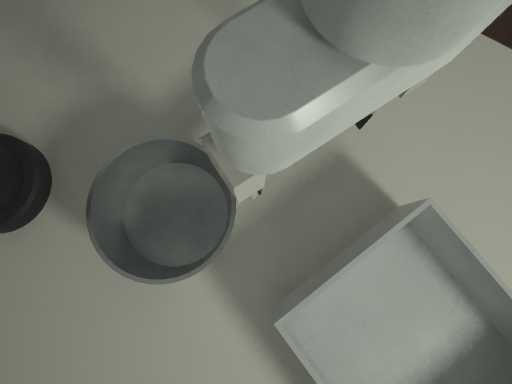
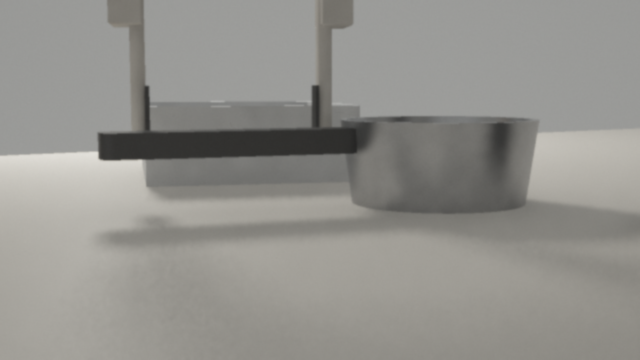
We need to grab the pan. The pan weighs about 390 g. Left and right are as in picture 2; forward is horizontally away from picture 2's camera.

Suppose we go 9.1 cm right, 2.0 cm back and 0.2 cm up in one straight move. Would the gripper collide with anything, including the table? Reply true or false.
true
